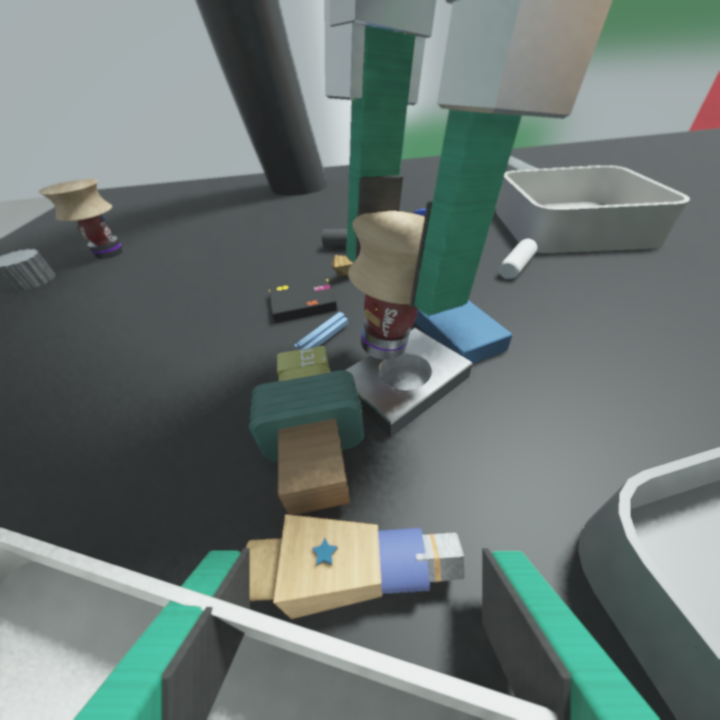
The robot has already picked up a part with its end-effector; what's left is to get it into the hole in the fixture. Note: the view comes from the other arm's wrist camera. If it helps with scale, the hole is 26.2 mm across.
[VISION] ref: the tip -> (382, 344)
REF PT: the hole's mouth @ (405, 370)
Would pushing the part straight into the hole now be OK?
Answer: Not yet. Tilt the part's rear end 10° left, pivoting on its tip. Shift the part 11.7 mm right and 14.9 mm closer to the camera. Then slide it straight in.
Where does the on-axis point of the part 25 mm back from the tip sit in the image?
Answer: (390, 305)
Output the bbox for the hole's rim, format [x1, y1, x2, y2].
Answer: [379, 353, 431, 389]
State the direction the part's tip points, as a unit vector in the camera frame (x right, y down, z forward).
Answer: [-0.12, 0.73, 0.67]
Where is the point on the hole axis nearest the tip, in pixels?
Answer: (405, 363)
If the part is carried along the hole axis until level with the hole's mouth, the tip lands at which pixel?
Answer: (383, 350)
